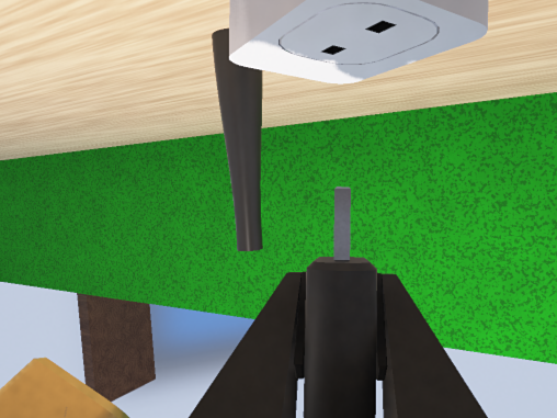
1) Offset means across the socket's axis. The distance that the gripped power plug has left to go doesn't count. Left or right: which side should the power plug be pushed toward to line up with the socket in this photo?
right
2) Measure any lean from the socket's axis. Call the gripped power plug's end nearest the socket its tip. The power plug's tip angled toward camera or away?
away
